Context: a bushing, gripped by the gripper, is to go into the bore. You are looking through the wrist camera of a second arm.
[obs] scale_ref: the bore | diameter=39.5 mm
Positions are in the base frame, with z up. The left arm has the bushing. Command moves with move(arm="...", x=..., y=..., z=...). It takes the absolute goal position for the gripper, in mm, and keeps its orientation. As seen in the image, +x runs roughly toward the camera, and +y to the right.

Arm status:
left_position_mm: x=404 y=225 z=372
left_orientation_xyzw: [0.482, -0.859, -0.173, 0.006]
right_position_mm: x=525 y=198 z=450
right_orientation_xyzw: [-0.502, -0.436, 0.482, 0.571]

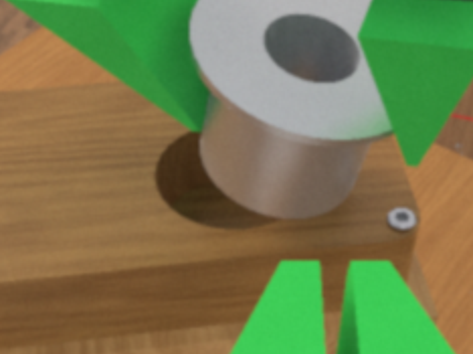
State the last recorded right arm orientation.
[-0.502, -0.436, 0.482, 0.571]
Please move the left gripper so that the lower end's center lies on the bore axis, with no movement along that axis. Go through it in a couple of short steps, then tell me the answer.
Now at x=404 y=225 z=372
Move by x=-6 y=-10 z=0
x: 404 - 6 = 398
y: 225 - 10 = 215
z: 372 + 0 = 372
Answer: move(arm="left", x=398, y=215, z=372)
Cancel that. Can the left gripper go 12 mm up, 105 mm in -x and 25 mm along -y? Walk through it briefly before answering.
Now at x=404 y=225 z=372
Move by x=-105 y=-25 z=12
x: 404 - 105 = 299
y: 225 - 25 = 200
z: 372 + 12 = 384
Answer: move(arm="left", x=299, y=200, z=384)
